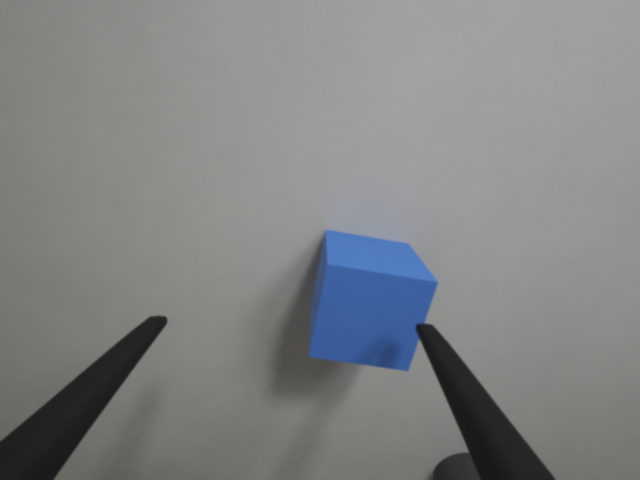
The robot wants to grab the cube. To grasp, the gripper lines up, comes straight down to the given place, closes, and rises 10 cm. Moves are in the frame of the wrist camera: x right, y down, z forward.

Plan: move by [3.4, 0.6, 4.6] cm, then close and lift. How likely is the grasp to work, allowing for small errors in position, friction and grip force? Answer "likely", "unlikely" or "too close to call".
likely

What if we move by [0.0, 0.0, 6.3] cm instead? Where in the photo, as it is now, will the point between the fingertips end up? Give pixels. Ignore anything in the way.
[300, 297]

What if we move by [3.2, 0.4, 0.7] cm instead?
[362, 327]

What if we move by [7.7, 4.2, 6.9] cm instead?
[418, 360]

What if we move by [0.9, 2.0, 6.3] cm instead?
[314, 328]
